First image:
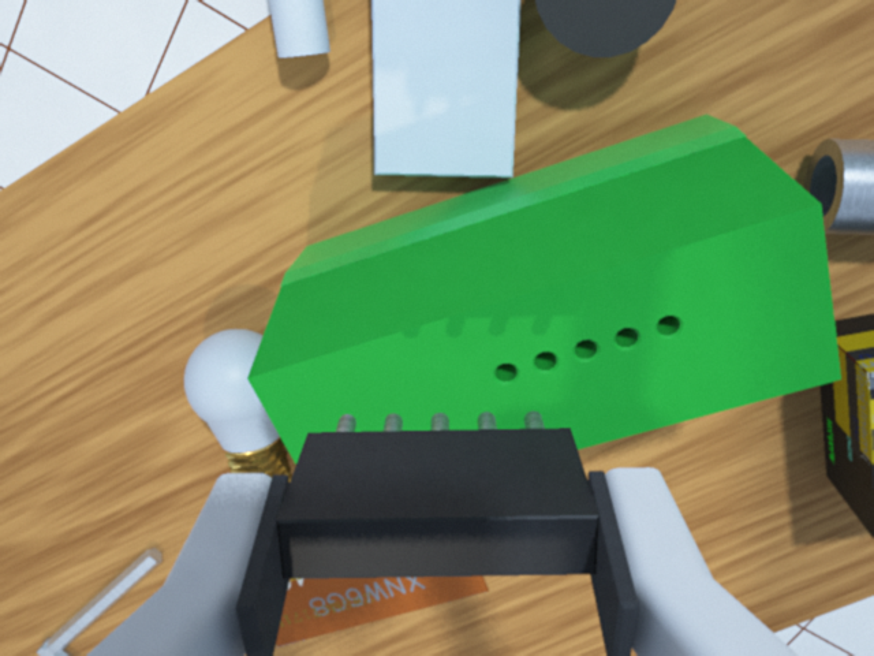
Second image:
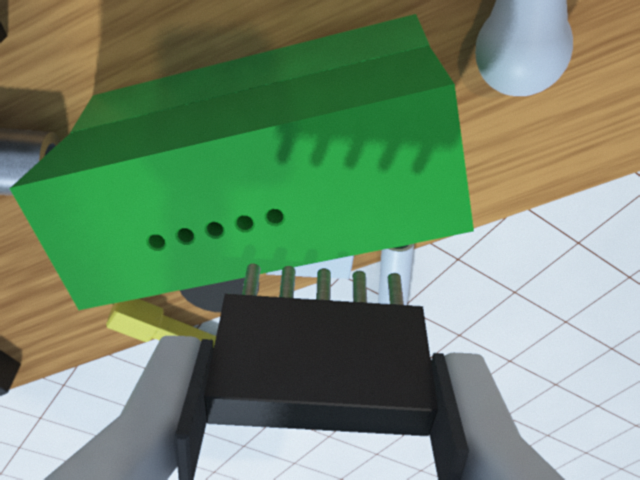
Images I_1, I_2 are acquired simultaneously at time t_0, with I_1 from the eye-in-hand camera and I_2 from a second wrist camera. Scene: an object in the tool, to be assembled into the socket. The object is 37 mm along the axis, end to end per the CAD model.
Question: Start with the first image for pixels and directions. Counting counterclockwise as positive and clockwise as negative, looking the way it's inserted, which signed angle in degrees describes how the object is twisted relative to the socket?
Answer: -18°

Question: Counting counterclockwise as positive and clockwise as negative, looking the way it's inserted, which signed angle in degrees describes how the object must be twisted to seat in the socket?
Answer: 18°

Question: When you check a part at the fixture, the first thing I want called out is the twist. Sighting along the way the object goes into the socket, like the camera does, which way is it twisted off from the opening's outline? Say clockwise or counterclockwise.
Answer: clockwise

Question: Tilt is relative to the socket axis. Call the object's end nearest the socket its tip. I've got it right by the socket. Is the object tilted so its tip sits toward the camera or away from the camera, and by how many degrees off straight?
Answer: Tip away from the camera, 11°

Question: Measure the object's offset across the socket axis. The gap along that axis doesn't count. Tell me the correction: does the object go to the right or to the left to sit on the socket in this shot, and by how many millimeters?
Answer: To the right, 28 millimeters

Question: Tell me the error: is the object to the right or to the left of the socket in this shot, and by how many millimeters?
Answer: To the left, 28 millimeters
